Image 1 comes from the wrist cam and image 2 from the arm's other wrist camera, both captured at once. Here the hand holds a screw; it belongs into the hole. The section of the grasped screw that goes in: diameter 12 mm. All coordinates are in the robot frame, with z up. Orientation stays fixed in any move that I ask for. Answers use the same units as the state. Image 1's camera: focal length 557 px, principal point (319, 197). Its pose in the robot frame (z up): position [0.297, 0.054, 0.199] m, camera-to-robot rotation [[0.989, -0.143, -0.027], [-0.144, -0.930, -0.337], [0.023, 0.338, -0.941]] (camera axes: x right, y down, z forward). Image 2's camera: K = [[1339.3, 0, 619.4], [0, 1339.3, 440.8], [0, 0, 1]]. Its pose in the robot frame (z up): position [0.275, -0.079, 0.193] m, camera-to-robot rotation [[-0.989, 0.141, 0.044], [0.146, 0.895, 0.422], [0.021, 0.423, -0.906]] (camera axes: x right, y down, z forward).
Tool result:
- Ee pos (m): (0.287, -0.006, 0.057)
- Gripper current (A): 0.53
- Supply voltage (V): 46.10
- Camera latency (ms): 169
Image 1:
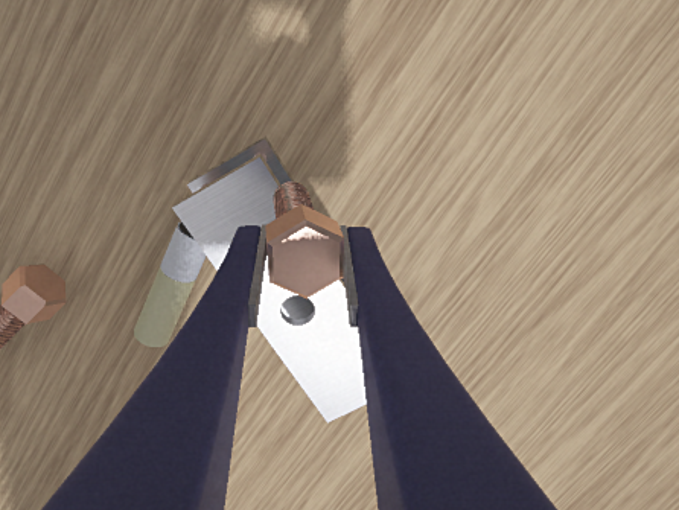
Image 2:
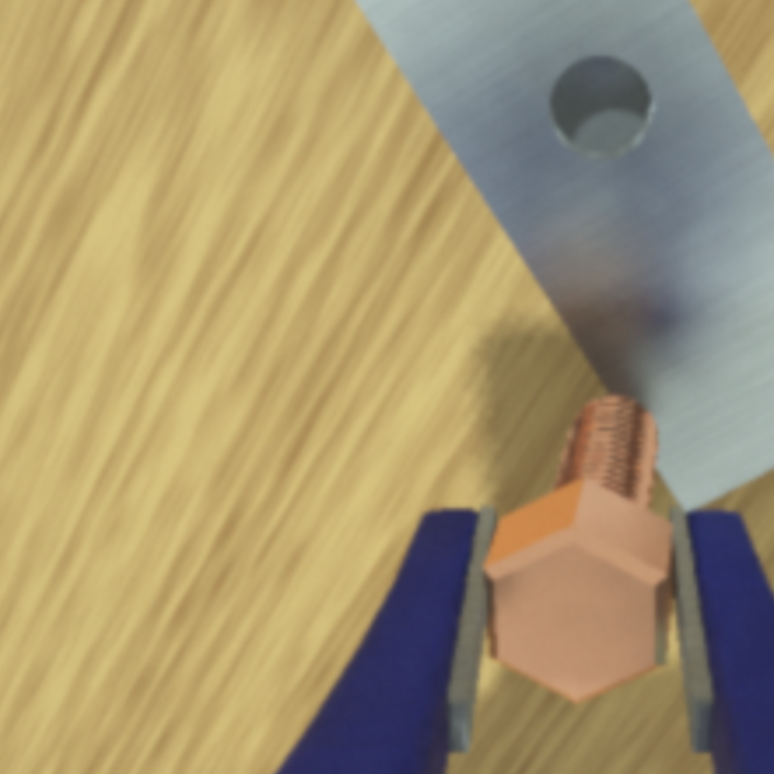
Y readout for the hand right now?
-0.006 m
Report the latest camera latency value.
169 ms
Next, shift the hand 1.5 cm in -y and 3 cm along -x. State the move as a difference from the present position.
(-0.030, -0.015, 0.000)
